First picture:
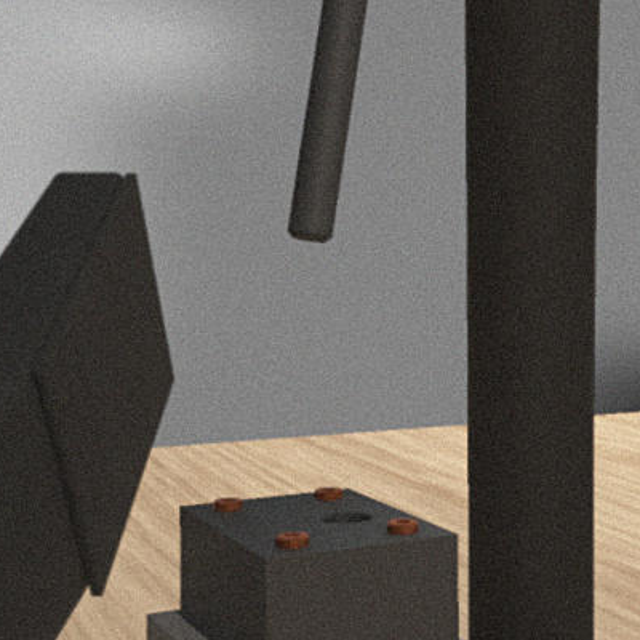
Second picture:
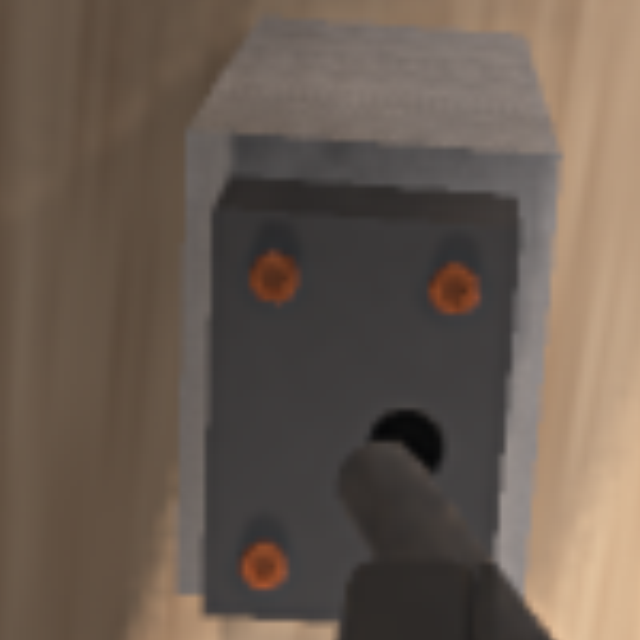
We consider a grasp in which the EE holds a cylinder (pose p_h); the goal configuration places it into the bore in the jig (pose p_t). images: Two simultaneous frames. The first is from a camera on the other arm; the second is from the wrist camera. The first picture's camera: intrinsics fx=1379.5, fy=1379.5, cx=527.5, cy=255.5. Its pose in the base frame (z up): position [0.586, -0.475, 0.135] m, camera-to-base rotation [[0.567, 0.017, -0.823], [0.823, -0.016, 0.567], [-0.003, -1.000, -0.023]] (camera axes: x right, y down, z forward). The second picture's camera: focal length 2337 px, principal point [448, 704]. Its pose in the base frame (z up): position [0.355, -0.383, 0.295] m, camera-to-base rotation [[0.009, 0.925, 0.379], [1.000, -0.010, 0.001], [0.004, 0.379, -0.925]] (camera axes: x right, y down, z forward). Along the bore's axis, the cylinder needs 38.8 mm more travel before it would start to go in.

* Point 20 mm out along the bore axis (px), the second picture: [402, 515]
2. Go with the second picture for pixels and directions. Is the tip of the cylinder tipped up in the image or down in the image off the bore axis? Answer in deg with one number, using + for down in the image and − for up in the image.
+2
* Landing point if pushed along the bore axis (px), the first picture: [310, 508]
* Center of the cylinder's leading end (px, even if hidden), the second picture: [378, 483]
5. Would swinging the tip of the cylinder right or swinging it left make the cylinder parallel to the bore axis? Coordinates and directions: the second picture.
Right
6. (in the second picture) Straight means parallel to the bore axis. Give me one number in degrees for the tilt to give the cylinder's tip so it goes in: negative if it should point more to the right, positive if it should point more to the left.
-11°
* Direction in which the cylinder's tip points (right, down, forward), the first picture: [-0.13, 0.98, -0.12]
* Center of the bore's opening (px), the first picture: [345, 517]
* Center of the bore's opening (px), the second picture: [405, 446]
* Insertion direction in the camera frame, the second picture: [0.00, -0.38, 0.93]
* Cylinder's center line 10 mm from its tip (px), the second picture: [402, 519]
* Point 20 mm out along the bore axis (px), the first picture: [344, 375]
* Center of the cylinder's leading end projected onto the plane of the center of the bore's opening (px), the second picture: [388, 353]
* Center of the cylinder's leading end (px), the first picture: [308, 239]
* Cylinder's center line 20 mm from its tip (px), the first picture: [329, 104]
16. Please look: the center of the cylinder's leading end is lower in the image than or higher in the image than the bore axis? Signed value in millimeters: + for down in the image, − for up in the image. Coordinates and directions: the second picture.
-8
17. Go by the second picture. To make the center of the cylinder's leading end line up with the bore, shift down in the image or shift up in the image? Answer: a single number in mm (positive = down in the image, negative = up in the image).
+8
